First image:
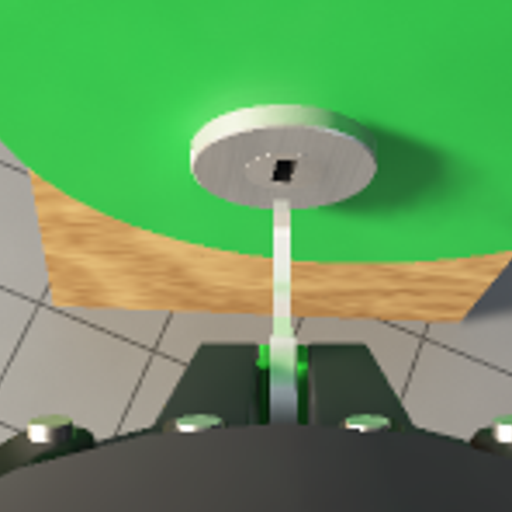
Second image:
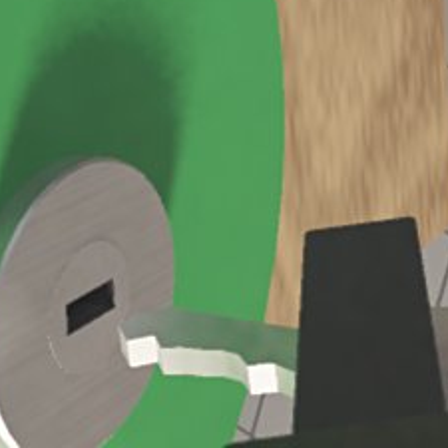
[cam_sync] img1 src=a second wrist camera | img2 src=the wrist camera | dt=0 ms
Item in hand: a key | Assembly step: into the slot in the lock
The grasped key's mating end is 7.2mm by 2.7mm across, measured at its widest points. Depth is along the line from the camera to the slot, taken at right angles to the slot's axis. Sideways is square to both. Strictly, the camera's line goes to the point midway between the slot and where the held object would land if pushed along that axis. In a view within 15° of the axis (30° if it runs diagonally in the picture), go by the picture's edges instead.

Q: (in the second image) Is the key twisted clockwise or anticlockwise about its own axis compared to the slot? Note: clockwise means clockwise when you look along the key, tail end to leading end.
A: Anticlockwise
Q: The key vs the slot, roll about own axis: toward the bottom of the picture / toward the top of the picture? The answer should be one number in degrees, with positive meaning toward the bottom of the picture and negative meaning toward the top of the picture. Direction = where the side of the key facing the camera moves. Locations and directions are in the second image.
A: 7
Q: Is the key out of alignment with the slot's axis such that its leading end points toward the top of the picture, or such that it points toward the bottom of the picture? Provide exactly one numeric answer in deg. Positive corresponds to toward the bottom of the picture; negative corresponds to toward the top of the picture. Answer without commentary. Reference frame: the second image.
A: -1
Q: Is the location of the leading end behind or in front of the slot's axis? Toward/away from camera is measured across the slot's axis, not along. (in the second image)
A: In front
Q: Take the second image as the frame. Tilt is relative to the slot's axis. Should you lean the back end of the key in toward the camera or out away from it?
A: away
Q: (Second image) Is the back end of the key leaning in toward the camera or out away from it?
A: toward
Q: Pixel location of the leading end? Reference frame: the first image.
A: (281, 203)
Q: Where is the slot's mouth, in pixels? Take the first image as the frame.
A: (284, 171)
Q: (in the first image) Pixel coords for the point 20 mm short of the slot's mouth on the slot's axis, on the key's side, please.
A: (284, 286)
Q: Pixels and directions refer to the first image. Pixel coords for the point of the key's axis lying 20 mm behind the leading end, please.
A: (282, 321)
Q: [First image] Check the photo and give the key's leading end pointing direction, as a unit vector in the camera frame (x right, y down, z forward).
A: [-0.01, -0.92, 0.39]
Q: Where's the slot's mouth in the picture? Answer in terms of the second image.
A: (90, 306)
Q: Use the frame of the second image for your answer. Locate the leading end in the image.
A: (127, 332)
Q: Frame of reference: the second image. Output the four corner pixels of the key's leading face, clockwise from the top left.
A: (118, 326), (132, 315), (135, 339), (122, 350)
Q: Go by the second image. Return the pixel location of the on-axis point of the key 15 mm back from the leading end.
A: (244, 355)
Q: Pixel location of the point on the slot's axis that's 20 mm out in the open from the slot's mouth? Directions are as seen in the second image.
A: (244, 331)
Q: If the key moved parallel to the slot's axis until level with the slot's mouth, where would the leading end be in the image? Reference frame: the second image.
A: (74, 323)
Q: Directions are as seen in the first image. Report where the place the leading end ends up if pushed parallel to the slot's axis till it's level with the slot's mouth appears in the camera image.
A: (281, 163)
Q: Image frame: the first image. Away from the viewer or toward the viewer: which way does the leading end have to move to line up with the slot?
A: Away
